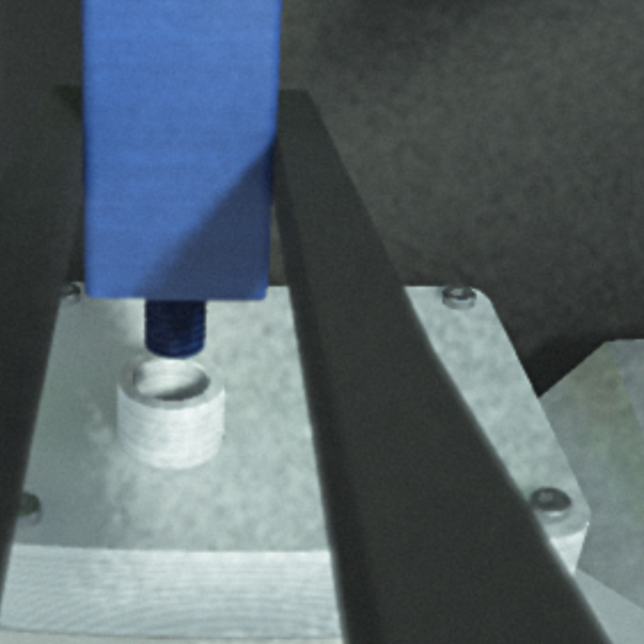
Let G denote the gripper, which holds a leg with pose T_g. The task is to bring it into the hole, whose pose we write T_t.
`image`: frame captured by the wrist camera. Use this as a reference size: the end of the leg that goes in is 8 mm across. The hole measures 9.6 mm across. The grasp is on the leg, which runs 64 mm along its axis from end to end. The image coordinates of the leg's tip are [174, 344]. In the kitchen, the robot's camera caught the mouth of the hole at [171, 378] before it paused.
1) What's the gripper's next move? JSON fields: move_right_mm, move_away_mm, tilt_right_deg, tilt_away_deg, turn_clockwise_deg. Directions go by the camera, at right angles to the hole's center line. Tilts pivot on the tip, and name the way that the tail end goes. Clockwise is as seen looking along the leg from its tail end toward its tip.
{"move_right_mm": -0.3, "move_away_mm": 0.2, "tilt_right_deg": 0, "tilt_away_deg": 0, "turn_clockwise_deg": 0}
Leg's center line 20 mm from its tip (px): [177, 204]
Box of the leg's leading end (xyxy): [144, 329, 204, 360]
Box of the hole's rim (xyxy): [134, 358, 208, 399]
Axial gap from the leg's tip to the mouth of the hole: 5.5 mm
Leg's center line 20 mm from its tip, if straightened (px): [178, 204]
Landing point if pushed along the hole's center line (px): [173, 379]
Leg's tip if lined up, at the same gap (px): [172, 343]
